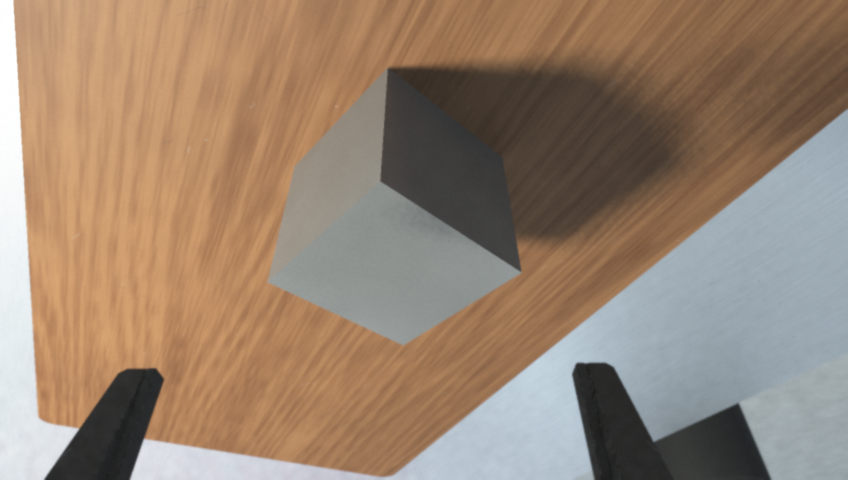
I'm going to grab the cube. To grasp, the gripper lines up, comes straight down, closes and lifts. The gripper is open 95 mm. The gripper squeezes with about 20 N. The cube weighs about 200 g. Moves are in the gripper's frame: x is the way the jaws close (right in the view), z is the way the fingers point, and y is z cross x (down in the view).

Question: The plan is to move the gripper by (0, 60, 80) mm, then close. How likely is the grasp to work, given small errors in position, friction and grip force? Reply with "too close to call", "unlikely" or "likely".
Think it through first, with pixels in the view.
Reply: Open fingertips: (276, 269) and (508, 266)
Their height above the table: 31 mm
Way in: clear.
The fingers overlap it by 29 mm from their tips.
They meet a corner or a slope.
That's too steep for friction to hold.
Answer: unlikely

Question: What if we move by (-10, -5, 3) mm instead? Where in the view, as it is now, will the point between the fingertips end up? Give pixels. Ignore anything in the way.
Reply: (323, 349)

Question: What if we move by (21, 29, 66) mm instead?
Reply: (446, 242)

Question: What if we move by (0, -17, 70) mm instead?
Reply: (376, 126)

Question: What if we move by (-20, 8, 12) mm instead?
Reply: (296, 343)

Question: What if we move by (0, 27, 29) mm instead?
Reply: (380, 330)

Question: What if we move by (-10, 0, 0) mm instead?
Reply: (324, 370)

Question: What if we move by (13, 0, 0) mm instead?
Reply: (425, 369)
